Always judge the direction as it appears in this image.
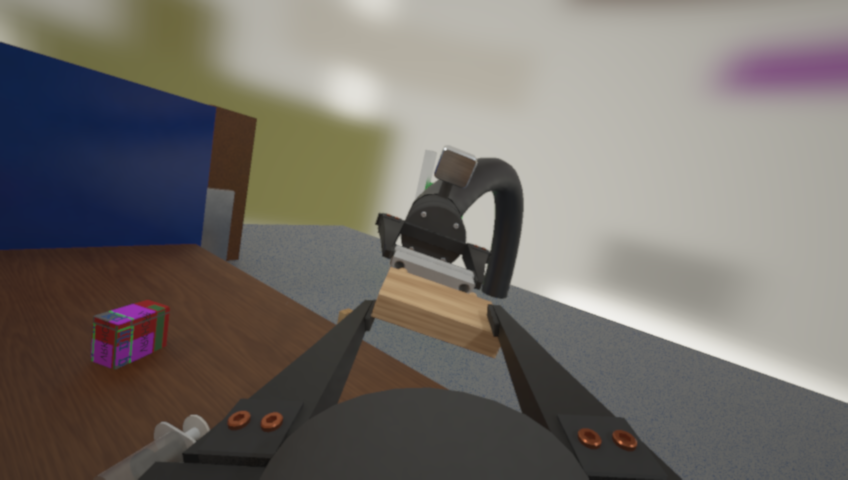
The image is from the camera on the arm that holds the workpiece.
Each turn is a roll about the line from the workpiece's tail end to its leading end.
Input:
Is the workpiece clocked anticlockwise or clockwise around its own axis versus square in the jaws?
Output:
clockwise
